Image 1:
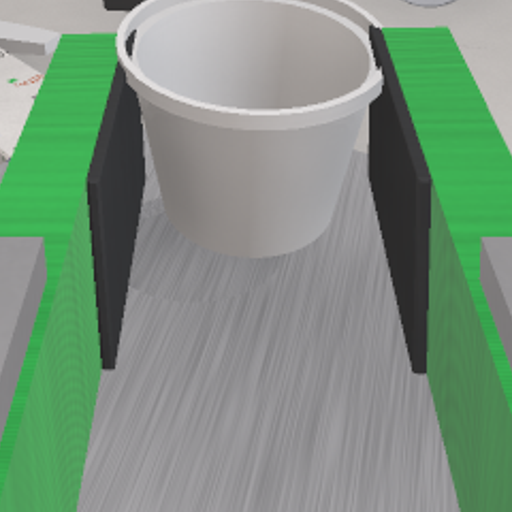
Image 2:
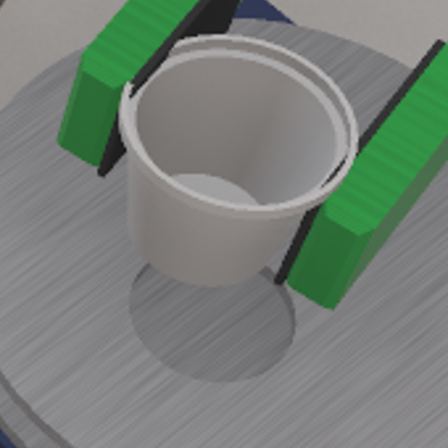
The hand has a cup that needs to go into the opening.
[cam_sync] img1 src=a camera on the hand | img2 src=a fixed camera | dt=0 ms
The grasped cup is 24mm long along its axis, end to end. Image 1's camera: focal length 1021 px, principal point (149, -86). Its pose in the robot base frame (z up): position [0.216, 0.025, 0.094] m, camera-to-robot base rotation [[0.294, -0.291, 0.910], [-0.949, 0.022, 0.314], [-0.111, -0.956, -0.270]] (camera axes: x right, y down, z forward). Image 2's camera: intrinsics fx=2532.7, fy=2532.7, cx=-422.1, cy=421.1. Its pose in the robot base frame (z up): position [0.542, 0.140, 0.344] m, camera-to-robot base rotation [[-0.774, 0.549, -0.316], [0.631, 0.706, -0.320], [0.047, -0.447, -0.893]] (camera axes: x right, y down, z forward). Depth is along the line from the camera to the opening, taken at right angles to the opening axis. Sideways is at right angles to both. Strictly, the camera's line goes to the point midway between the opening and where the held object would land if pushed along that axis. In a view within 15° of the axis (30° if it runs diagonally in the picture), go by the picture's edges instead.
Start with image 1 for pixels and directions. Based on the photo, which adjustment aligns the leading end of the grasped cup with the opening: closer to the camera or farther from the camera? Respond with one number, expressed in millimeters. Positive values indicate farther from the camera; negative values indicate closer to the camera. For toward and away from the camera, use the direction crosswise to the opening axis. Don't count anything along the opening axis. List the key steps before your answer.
Image 1: leading end at (247, 199), opening at (194, 243)
Image 2: leading end at (201, 228), opening at (212, 311)
Let g be the gap along the axis, d the offset away from image 1's camera, and s the offset to the right in image 1
s ≈ 7.3 mm
In image 1 it looks 5.3 mm out along the axis: 0.82 g + 0.57 d - 0.02 s = 5.3
In image 2 it looks 11.1 mm out along the axis: 0.57 g - 0.8 d + 0.17 s = 11.1
Solving: g = 10.2 mm, d = -5.1 mm
Answer: 5.1
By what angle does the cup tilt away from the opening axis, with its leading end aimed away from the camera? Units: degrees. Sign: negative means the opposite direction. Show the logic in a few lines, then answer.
If it were straight, the cup would be seen about 57° from end-on
It's seen about 52° from end-on
Its back end leans 57 - 52 = 5° closer to the camera, so its leading end points farther from the camera
Answer: 5
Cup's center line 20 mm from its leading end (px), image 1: (251, 68)
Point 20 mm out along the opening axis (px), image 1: (190, 115)
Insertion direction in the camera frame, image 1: [0.04, 0.96, 0.29]
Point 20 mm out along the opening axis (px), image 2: (241, 238)
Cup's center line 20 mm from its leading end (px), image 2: (232, 140)
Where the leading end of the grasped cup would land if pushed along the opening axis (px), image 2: (187, 266)
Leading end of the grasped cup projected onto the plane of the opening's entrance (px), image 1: (248, 265)
